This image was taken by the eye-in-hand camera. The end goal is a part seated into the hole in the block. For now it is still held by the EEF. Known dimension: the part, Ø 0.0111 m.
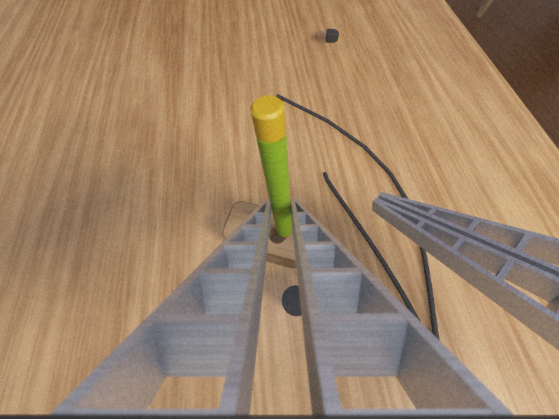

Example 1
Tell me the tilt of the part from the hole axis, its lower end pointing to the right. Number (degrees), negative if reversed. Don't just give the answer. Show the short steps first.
Lower end at (285,238)
50 mm back along its center line: (281,208)
If it were straight, that would be at (288,213)
The difference has a component of 7.5 px to the left
At about 1.72 px/mm, that's 7.5 / 1.72 = 4.4 mm
Its top leans asin(4.4 / 50) = 5° that way, so its lower end points to the right
Answer: 5

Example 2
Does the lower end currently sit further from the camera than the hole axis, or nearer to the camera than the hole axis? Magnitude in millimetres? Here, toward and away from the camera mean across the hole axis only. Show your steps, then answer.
Lower end at (285,238), hole at (277,234)
Gap along the axis ≈ 2.2 mm
Pushed straight in, it lands at (285,239)
Its miss has a component of 4.6 px nearer to the camera
Scale that way ≈ 1.22 px/mm
Offset = 4.6 / 1.22 = 3.8 mm
Answer: Nearer, 3.8 mm

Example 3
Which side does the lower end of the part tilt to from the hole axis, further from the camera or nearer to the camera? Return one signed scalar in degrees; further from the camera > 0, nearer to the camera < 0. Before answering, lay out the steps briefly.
If it were straight, the part would be seen about 17° from end-on
It's seen about 21° from end-on
Its top leans 21 - 17 = 4° further from the camera, so its lower end points nearer to the camera
Answer: -4

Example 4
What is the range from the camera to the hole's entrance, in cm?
18.5 cm
